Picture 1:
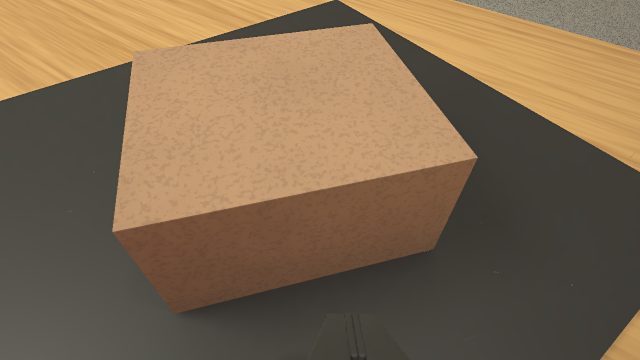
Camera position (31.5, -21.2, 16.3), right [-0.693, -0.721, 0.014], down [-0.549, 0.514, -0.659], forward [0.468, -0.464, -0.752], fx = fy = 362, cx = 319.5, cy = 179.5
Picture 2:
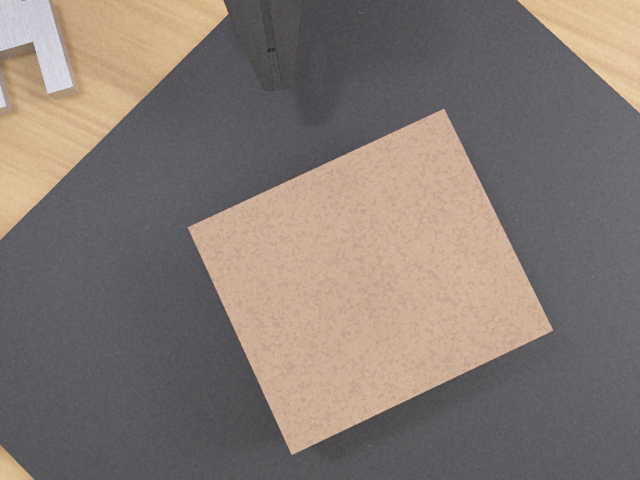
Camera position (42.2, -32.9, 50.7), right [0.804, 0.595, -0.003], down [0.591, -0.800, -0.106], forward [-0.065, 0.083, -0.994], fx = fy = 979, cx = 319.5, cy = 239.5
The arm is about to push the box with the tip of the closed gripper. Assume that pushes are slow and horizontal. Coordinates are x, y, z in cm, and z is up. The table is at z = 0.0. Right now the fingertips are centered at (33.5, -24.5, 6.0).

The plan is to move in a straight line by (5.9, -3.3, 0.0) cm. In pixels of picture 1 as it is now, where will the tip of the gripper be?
(300, 157)

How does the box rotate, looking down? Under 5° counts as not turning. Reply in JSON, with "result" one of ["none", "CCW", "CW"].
{"result": "none"}
